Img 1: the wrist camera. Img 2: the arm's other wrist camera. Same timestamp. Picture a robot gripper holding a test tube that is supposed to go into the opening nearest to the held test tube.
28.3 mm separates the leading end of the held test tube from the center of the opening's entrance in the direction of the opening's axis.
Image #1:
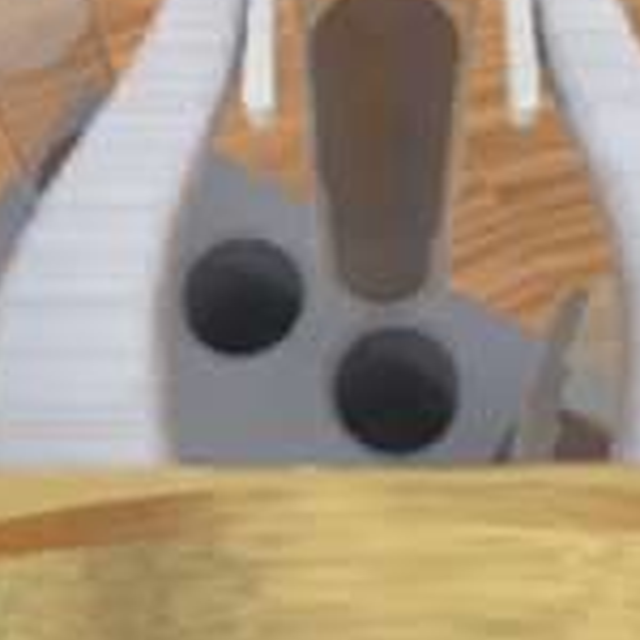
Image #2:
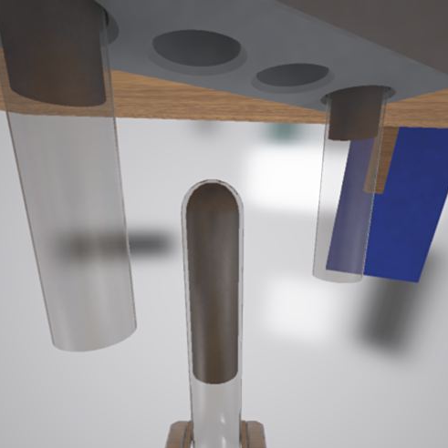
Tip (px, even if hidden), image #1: (382, 270)
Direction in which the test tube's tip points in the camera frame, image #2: [0.00, -0.96, -0.28]
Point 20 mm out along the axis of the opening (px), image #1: (398, 346)
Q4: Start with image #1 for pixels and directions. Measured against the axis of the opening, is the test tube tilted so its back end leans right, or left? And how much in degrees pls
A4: 0 degrees
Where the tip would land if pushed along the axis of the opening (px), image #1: (381, 332)
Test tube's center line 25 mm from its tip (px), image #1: (383, 202)
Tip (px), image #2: (212, 179)
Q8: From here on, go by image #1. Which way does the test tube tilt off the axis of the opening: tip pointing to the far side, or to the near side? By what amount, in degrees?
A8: 0 degrees
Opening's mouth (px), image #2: (197, 56)
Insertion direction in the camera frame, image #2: [0.00, -0.96, -0.28]
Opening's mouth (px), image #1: (397, 385)
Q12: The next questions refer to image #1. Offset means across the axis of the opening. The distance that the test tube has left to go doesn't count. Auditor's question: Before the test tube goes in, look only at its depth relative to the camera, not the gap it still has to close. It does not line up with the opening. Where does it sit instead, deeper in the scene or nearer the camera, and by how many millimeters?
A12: Deeper in the scene, 8.7 mm
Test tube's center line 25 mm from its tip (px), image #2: (213, 260)
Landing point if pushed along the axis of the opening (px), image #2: (210, 71)
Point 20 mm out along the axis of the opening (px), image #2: (200, 145)
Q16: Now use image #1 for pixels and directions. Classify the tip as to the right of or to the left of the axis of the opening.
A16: Left
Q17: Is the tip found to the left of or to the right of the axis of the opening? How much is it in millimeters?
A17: 2.8 mm left
